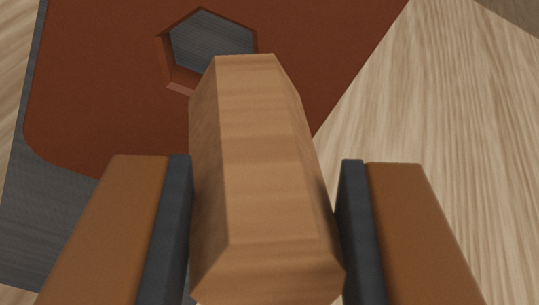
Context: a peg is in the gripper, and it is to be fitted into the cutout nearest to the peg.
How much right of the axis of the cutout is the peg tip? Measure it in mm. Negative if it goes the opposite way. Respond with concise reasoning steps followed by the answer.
Leading end at [244, 97], cutout at [209, 60]
Gap along the axis ≈ 11.3 mm
Pushed straight in, it lands at [248, 55]
Its miss has a component of 38.6 px right
Scale that way ≈ 6.33 px/mm
Offset = 38.6 / 6.33 = 6.1 mm
Answer: 6.1

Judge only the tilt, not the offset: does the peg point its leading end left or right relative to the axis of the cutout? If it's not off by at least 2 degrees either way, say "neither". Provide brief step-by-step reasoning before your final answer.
Leading end at [244, 97]
30 mm back along its center line: [268, 263]
If it were straight, that would be at [226, 270]
The difference has a component of 40.2 px right
At about 9.89 px/mm, that's 40.2 / 9.89 = 4.1 mm
Its rear end leans asin(4.1 / 30) = 8° that way, so its leading end points left
Answer: left

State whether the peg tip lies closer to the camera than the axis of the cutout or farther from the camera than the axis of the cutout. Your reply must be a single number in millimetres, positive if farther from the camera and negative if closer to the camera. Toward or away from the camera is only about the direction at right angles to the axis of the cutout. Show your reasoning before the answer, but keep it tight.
Leading end at [244, 97], cutout at [209, 60]
Gap along the axis ≈ 11.3 mm
Pushed straight in, it lands at [248, 55]
Its miss has a component of 11.0 px closer to the camera
Scale that way ≈ 5.48 px/mm
Offset = 11.0 / 5.48 = 2.0 mm
Answer: -2.0

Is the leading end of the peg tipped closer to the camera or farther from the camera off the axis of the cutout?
farther
